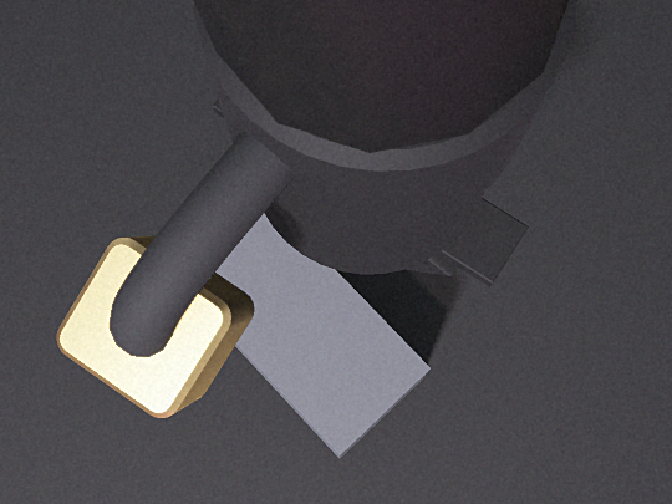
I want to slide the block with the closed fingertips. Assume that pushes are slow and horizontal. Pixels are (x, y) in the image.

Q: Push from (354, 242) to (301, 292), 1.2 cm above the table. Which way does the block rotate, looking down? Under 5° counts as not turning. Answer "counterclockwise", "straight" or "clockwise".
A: counterclockwise
